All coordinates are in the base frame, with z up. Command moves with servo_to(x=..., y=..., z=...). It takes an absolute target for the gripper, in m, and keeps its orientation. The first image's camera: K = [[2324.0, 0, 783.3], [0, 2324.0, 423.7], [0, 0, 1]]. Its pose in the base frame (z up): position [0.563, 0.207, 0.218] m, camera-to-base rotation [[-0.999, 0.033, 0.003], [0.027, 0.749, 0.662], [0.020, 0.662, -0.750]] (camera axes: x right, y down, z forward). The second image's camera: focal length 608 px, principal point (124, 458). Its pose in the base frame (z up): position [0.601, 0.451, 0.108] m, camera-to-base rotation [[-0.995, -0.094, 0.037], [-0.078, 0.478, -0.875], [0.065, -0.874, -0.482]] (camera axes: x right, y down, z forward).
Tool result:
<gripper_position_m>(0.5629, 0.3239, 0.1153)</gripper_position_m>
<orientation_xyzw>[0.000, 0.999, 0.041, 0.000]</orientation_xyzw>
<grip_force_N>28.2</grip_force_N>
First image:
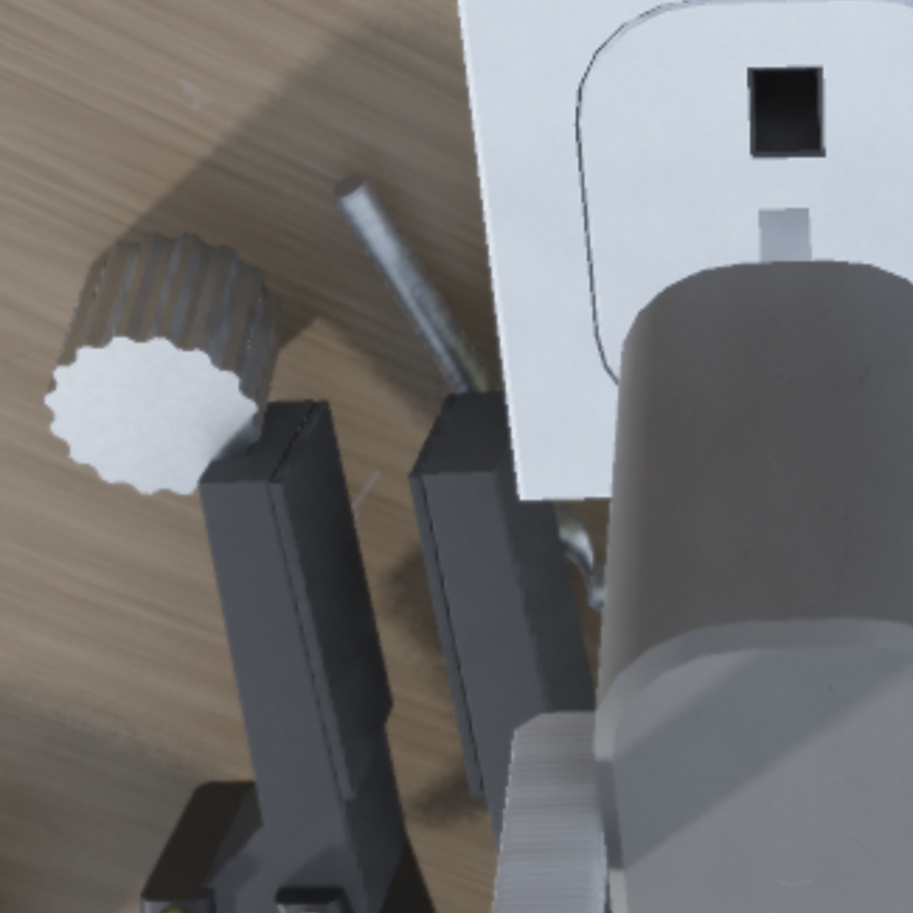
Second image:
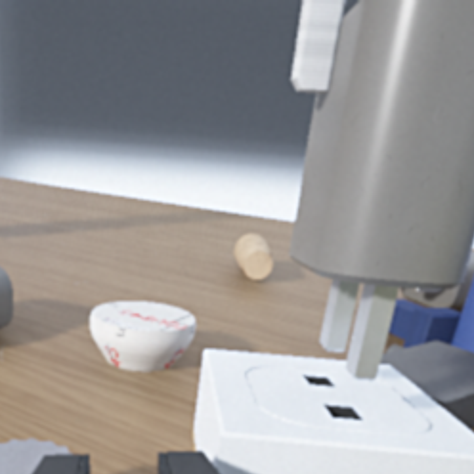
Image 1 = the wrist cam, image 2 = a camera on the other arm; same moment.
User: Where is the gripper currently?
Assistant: (0.5629, 0.3239, 0.1153)
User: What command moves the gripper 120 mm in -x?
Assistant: servo_to(x=0.4429, y=0.3239, z=0.1153)
